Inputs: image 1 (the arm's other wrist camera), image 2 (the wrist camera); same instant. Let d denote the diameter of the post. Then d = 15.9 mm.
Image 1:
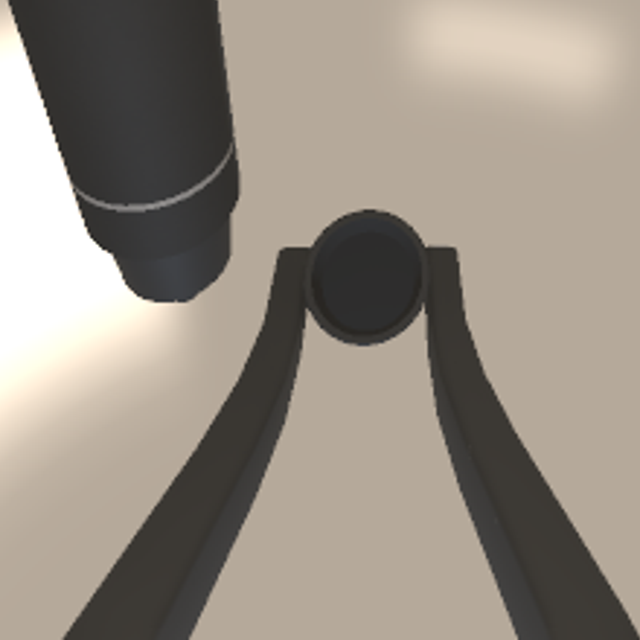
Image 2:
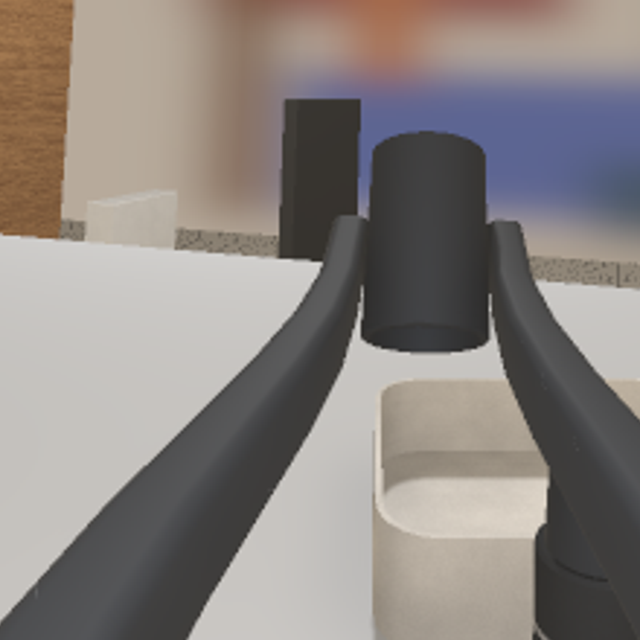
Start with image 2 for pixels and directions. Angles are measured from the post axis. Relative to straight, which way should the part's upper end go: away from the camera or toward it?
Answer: Its upper end should go toward the camera.
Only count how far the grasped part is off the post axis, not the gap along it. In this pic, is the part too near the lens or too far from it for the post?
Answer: Too far
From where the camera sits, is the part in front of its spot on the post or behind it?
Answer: behind
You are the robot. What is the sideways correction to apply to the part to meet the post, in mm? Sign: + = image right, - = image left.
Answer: +26.4 mm
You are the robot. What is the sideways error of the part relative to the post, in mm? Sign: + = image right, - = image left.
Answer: -26.4 mm
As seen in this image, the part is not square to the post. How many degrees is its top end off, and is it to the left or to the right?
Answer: 3 degrees, to the left
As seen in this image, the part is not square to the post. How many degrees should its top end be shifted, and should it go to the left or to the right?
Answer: 3 degrees, to the right
